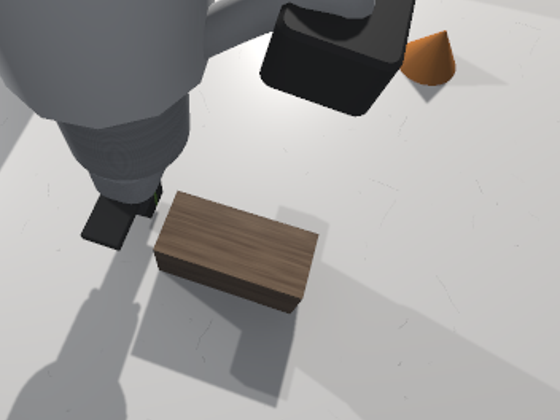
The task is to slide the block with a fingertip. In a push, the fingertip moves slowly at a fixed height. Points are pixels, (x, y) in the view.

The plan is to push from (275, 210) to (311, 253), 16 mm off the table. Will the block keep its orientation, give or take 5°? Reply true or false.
false
